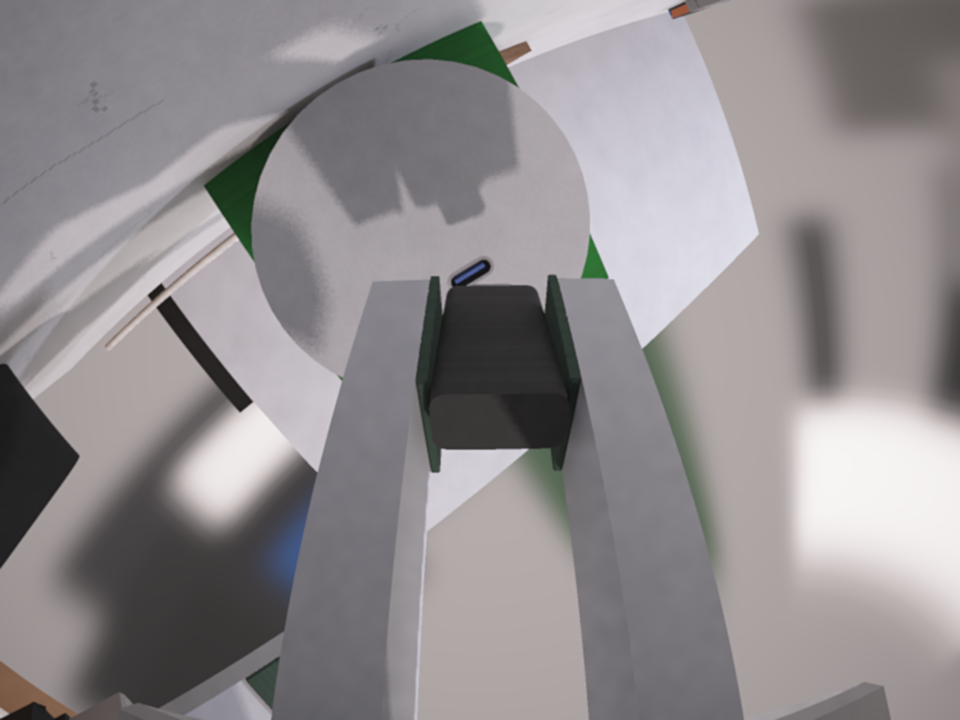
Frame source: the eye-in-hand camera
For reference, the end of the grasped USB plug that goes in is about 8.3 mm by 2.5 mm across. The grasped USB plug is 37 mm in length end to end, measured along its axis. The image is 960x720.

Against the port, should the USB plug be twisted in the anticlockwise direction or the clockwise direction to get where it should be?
anticlockwise

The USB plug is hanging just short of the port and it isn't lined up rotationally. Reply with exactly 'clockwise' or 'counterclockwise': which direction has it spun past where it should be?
clockwise

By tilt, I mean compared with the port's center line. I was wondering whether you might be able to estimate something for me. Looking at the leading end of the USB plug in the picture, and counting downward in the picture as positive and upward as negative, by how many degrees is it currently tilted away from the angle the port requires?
-7°

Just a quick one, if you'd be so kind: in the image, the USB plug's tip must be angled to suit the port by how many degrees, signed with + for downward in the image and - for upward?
+7°

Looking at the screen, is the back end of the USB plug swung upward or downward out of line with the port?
downward

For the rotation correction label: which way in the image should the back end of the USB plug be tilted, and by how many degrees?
Right, 14°

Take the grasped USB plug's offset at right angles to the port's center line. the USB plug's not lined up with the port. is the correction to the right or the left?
to the left

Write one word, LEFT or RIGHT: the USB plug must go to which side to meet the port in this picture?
LEFT
